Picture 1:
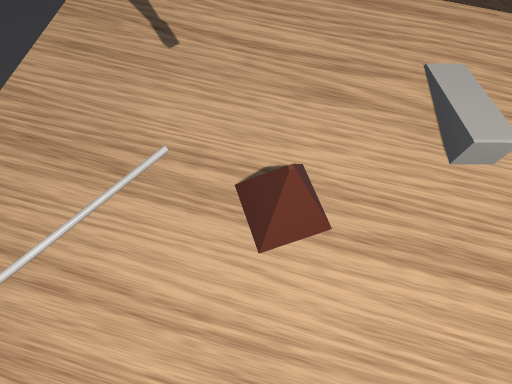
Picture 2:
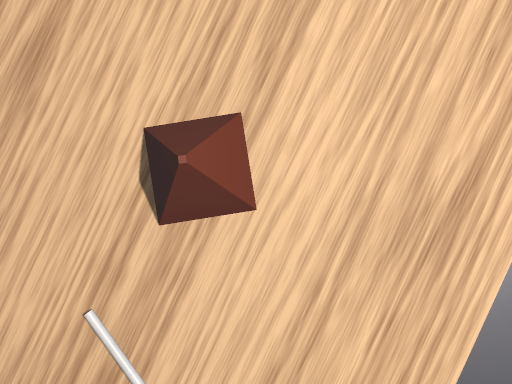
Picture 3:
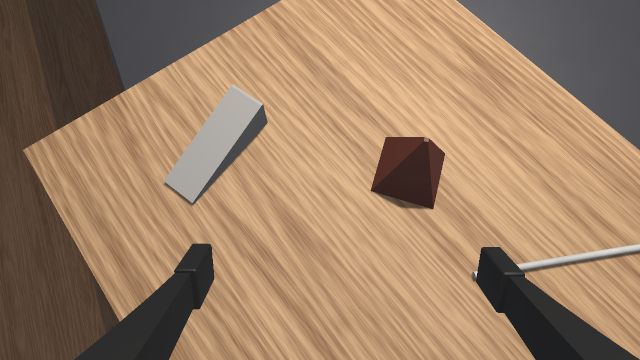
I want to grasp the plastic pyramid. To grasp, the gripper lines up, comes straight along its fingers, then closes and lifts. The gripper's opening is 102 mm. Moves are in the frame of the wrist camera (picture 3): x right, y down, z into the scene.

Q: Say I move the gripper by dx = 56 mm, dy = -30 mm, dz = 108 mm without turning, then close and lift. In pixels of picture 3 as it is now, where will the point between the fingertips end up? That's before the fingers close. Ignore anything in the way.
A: (419, 183)

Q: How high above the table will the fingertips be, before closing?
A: 10 mm

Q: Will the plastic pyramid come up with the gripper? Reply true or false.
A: false

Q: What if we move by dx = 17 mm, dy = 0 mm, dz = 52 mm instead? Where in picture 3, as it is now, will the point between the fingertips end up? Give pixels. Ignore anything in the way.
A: (372, 241)

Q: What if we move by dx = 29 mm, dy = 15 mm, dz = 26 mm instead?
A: (406, 284)
